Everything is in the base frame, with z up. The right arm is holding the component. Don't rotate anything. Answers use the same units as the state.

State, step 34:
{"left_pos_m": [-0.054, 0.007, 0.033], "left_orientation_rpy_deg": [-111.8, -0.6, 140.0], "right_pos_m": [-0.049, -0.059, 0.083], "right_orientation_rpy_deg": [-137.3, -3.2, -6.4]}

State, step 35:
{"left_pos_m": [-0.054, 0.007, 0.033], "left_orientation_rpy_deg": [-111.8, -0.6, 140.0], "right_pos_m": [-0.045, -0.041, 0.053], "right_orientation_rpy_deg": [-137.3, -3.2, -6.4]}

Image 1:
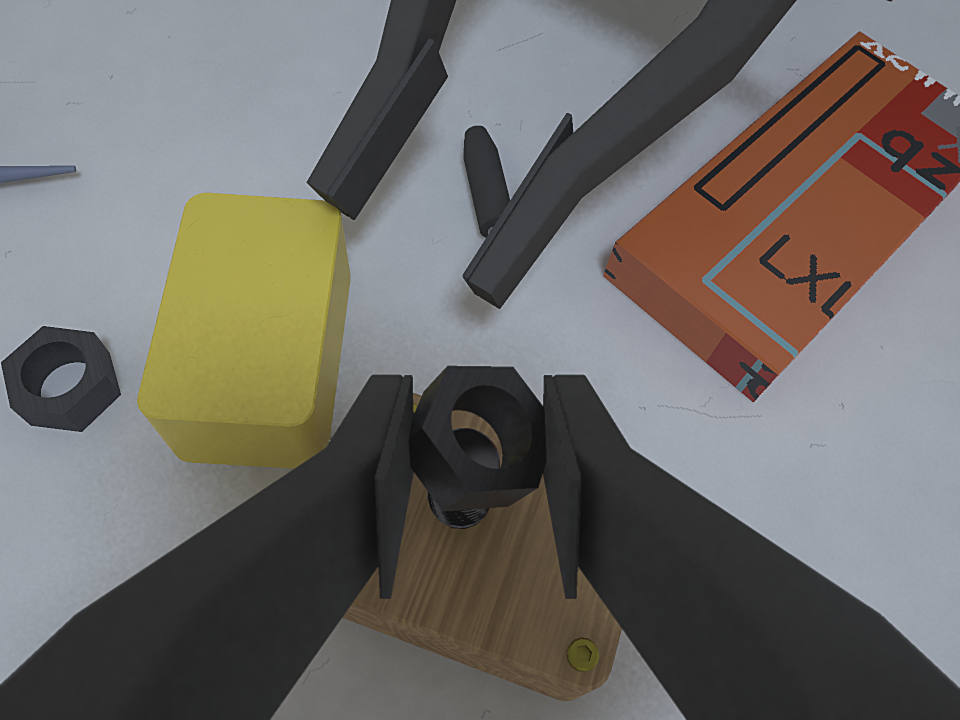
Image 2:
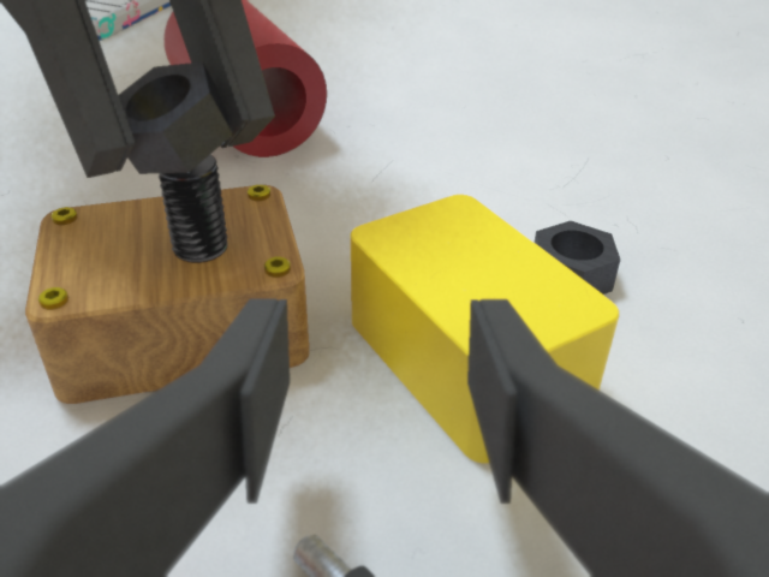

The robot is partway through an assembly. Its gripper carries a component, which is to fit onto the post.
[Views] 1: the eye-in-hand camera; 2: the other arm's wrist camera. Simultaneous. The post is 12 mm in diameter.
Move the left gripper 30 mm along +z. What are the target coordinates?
[-0.054, 0.007, 0.063]
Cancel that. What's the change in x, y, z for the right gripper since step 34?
[0.004, 0.018, -0.030]
